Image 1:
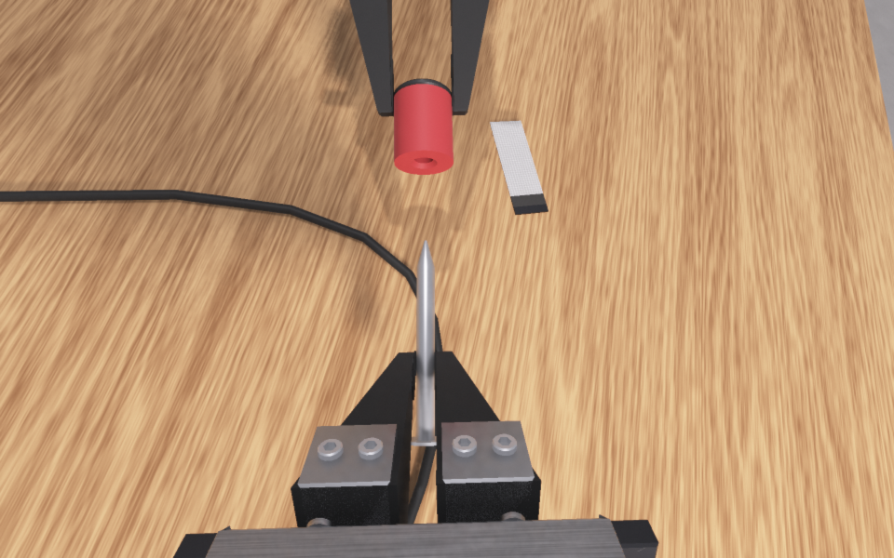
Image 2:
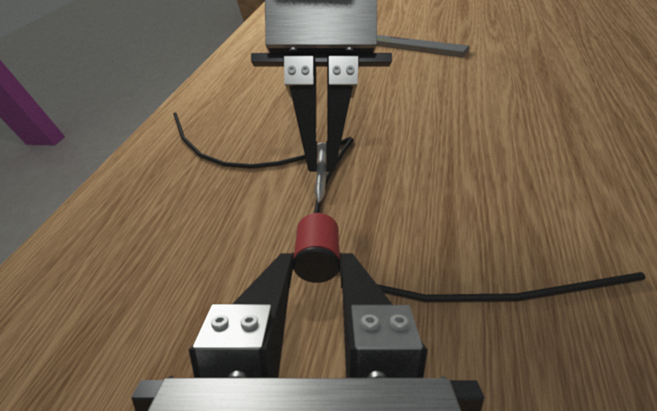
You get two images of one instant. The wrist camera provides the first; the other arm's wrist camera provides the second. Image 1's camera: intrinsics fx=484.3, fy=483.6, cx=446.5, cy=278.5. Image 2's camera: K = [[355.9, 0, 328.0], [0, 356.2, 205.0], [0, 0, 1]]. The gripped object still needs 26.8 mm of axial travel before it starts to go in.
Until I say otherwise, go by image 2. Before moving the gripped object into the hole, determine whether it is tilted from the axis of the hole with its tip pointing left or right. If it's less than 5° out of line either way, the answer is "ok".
ok

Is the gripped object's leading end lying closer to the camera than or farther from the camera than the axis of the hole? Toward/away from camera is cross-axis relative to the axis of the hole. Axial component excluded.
Farther

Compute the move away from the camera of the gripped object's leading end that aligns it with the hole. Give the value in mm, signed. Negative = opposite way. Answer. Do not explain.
-2

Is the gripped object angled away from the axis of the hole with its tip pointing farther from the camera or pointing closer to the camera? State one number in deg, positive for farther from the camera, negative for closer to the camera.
-0.5
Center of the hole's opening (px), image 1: (423, 163)
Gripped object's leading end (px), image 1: (425, 240)
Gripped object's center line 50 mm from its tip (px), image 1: (425, 394)
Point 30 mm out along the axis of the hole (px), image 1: (425, 249)
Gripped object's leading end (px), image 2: (318, 202)
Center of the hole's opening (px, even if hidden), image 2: (317, 229)
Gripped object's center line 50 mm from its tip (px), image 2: (322, 160)
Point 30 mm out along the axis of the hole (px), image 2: (319, 196)
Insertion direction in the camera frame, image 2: [0.00, 0.57, -0.82]
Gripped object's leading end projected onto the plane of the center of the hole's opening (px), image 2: (317, 232)
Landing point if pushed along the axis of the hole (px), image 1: (424, 165)
